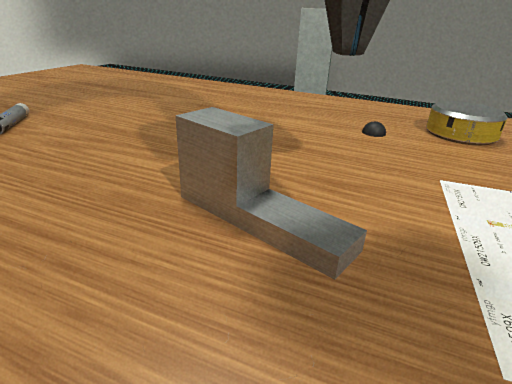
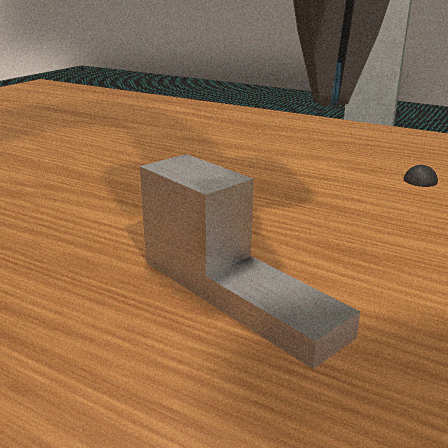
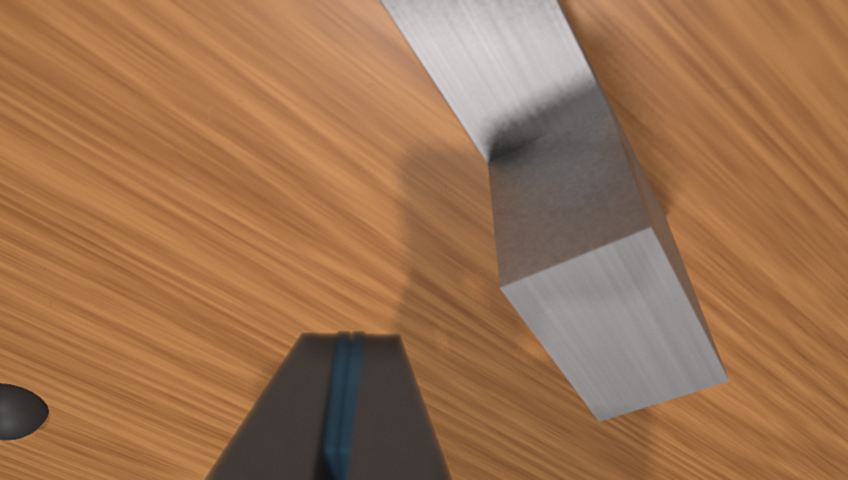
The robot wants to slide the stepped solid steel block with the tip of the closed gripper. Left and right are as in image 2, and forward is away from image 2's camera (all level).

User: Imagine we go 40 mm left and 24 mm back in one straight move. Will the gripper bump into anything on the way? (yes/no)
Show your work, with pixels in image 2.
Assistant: Path of the gripper's tip: (330, 104) to (249, 115)
Height above the table: 117 mm to 117 mm
Nothing is in the way.
Answer: no
